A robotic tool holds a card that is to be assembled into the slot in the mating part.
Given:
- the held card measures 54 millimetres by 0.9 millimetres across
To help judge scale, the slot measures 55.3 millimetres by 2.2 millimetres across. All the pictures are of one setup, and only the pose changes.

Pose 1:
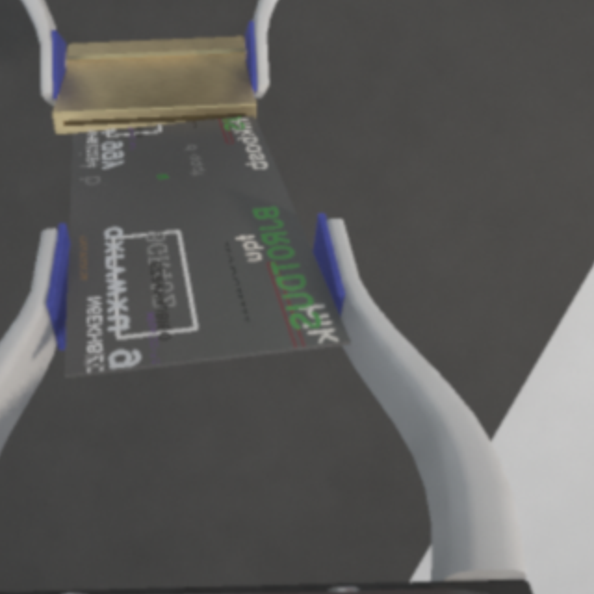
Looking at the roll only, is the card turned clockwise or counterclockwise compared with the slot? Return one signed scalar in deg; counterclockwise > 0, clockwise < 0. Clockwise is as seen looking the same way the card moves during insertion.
0
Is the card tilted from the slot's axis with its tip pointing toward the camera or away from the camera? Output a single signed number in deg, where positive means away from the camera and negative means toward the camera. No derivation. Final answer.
0
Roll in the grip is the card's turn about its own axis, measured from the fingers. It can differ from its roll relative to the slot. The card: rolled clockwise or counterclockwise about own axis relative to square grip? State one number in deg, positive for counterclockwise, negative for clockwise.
0
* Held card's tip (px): (164, 125)
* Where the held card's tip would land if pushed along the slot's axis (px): (164, 119)
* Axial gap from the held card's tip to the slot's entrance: 3.0 mm

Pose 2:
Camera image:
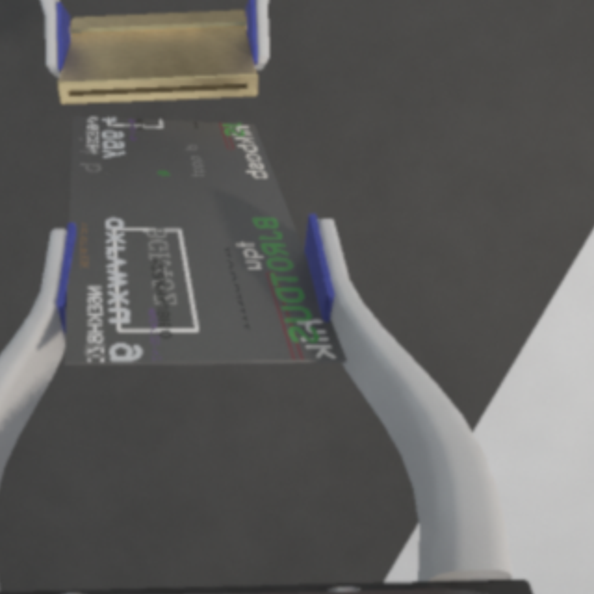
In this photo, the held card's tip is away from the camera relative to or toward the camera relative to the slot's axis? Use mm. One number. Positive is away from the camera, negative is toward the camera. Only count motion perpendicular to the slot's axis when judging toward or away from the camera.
4.0
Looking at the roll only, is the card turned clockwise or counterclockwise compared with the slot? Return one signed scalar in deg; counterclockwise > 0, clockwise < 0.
-9
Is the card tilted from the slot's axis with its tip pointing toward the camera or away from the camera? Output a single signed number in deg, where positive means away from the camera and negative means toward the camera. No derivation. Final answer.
0
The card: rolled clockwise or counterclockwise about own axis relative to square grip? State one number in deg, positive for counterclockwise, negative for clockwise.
-9
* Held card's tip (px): (165, 121)
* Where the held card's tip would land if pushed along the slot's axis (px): (165, 101)
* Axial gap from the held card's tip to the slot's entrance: 11.8 mm

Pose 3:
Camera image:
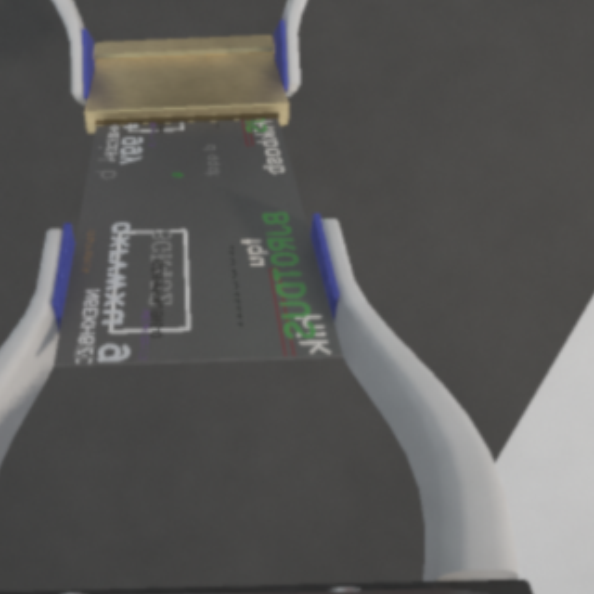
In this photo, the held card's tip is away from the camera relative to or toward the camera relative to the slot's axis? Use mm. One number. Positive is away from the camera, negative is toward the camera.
0.0
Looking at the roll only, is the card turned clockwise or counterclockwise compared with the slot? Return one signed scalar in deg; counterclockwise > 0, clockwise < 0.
0
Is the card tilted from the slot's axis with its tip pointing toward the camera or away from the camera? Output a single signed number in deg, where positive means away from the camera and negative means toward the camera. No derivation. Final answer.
0
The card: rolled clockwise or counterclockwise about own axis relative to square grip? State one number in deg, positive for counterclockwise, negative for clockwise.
0
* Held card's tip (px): (187, 123)
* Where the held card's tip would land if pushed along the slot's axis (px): (186, 118)
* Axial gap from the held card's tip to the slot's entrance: 2.5 mm

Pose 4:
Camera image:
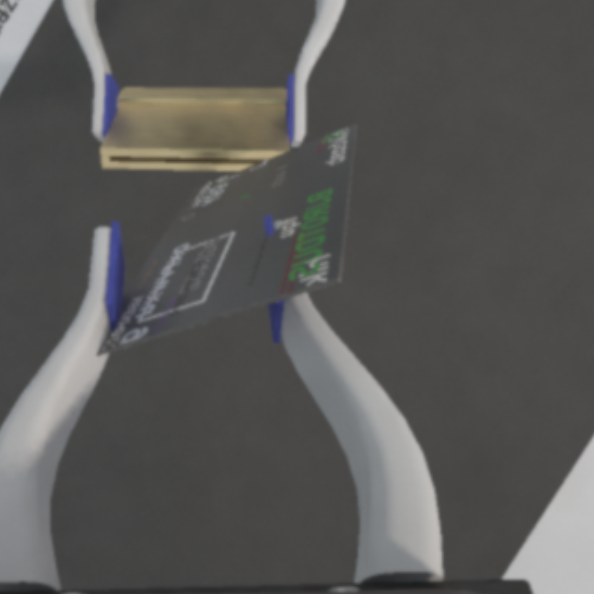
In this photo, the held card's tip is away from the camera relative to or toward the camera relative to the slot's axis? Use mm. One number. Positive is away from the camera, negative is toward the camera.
-7.3
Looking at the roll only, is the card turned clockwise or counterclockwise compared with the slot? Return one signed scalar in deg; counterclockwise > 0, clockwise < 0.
28
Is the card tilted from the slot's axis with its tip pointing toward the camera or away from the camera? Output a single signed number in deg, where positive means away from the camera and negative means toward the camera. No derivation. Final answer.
8
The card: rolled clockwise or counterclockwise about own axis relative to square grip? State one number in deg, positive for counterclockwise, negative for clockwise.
26
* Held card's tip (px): (271, 158)
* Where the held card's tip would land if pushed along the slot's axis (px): (270, 145)
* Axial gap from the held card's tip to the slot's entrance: 8.6 mm

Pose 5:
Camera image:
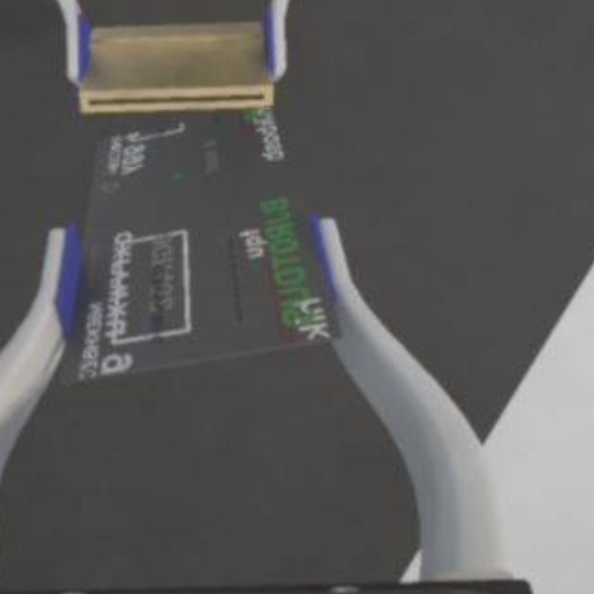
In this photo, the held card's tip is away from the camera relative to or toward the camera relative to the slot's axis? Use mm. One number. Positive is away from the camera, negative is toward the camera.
0.0
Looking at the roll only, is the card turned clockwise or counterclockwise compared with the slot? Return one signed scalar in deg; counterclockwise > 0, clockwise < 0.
11
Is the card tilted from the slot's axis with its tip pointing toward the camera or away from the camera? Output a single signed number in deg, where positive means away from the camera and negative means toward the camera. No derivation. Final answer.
0
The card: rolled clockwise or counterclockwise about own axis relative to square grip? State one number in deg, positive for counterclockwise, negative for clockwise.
11
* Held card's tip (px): (187, 123)
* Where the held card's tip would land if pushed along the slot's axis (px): (186, 99)
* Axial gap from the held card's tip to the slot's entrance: 14.0 mm

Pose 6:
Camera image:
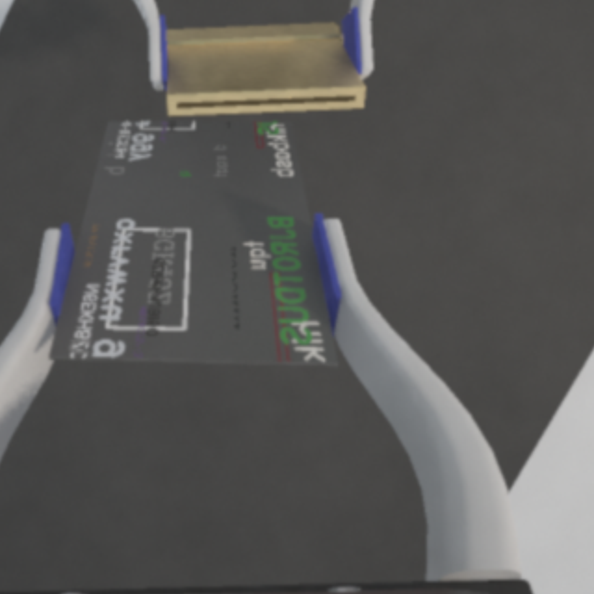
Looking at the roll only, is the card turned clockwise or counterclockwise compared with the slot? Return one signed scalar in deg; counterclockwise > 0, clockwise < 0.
-1
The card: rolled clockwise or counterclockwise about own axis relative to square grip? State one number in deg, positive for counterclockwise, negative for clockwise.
-1
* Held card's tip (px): (199, 122)
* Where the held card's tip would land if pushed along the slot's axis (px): (197, 105)
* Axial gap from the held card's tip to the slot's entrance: 10.5 mm

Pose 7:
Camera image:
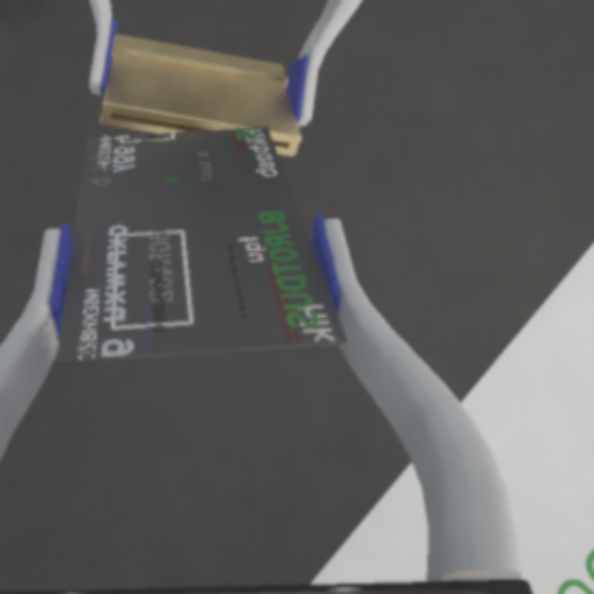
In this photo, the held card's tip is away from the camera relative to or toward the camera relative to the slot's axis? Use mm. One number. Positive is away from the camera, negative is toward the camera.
-0.8
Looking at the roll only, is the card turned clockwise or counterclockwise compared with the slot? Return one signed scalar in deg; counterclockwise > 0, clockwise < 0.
14
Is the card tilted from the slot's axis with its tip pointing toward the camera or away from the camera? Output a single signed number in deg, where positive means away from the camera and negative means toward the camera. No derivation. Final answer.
4
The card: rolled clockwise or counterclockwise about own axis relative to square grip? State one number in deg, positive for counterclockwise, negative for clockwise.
0
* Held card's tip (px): (177, 133)
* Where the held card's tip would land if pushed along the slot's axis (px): (177, 129)
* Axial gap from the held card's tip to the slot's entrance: 2.0 mm

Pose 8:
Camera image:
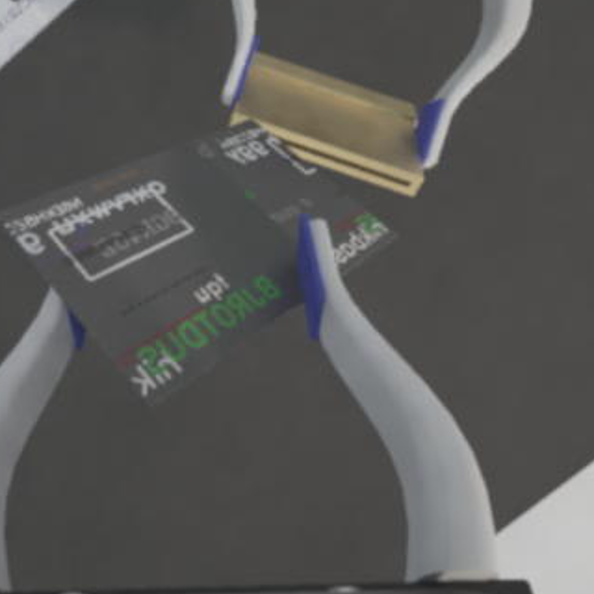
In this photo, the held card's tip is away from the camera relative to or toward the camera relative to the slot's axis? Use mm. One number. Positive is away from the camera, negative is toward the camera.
-5.5
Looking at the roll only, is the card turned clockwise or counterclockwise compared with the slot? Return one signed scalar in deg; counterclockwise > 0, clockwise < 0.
-1
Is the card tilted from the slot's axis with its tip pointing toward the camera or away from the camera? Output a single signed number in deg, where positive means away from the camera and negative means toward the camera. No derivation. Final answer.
9
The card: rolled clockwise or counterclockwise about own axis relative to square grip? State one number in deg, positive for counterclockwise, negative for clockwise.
-24
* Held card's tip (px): (319, 173)
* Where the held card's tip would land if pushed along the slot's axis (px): (321, 139)
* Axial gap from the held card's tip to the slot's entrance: 19.1 mm
